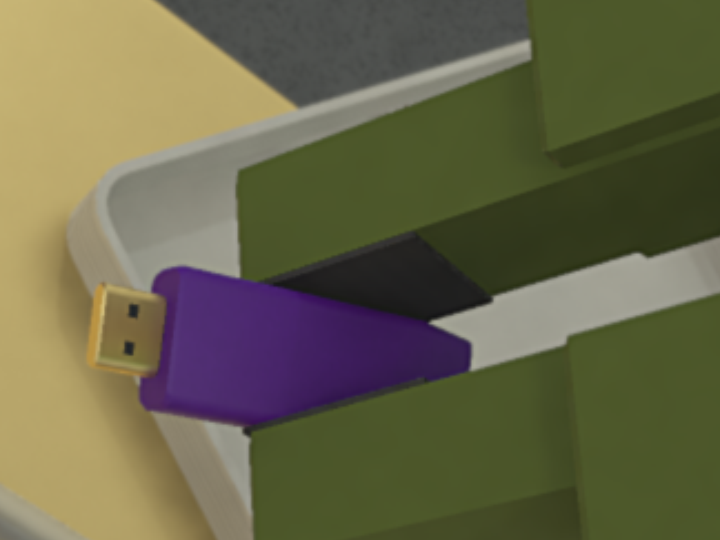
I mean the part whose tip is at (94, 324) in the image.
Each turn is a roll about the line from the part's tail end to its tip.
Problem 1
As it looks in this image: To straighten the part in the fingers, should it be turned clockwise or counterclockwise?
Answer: Counterclockwise
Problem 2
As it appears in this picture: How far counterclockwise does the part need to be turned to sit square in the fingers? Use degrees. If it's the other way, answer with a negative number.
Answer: 18.8
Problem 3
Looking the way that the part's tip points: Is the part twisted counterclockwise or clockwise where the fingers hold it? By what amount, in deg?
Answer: Counterclockwise, 18.8°
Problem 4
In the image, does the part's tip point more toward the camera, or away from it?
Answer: Toward
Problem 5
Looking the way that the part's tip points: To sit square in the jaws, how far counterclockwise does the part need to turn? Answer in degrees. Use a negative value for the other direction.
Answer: -18.8
